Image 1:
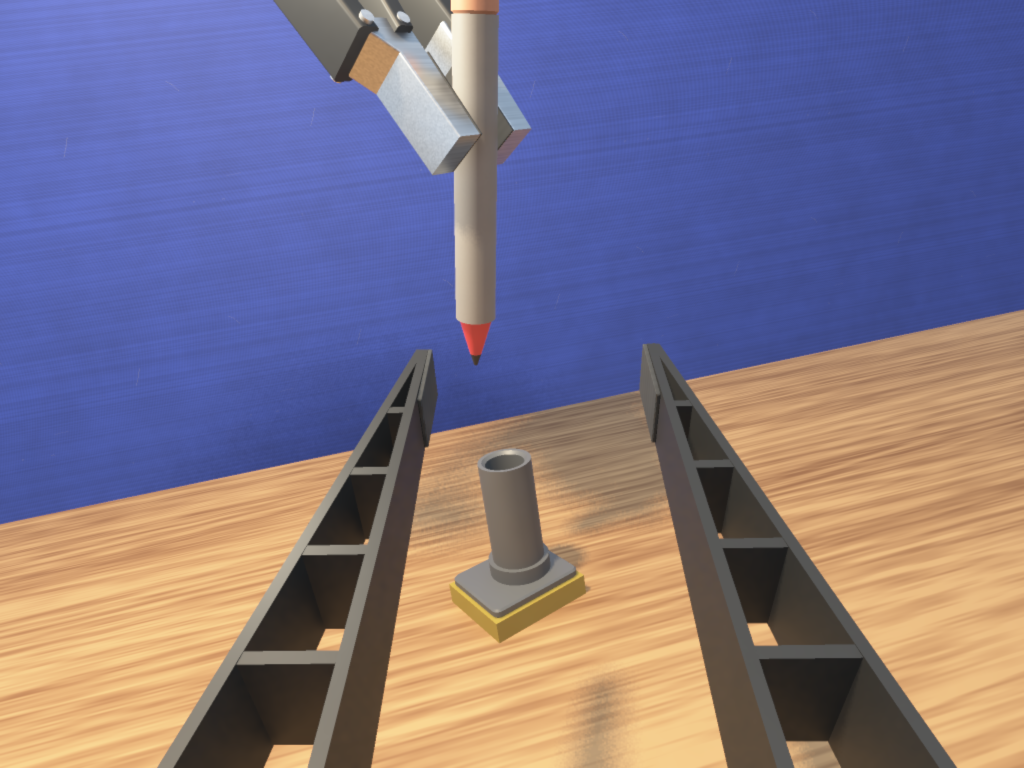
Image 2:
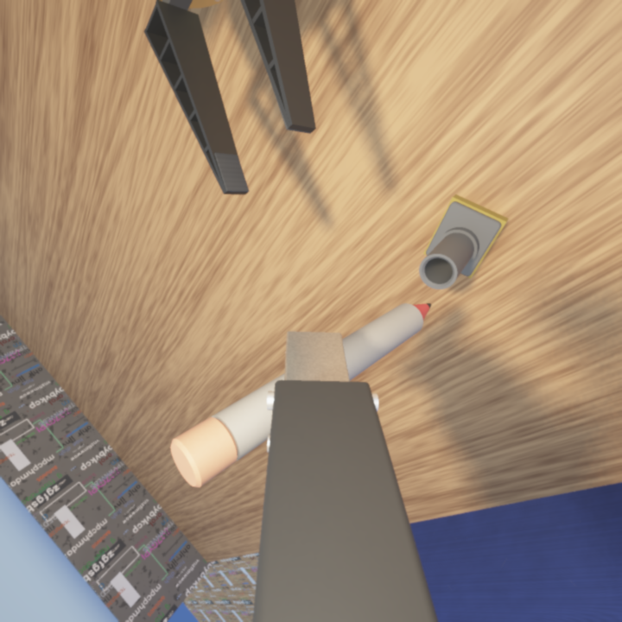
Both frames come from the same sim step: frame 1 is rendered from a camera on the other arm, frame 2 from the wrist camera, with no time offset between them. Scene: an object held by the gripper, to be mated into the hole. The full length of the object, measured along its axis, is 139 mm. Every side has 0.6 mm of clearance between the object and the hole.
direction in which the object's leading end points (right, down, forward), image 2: [0.70, -0.34, 0.63]
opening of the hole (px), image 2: (437, 272)
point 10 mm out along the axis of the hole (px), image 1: (500, 437)
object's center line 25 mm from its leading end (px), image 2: (403, 322)
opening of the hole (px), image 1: (504, 459)
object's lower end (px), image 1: (475, 364)
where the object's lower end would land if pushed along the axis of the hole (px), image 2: (451, 276)
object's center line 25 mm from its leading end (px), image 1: (475, 306)
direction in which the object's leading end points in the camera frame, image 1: [-0.02, 0.90, 0.44]
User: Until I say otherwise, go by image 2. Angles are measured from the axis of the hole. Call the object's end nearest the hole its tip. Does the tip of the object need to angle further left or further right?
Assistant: Further left
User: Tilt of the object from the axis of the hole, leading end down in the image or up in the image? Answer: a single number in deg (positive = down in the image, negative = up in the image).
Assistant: 1
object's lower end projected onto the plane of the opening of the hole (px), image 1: (490, 456)
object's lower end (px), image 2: (430, 304)
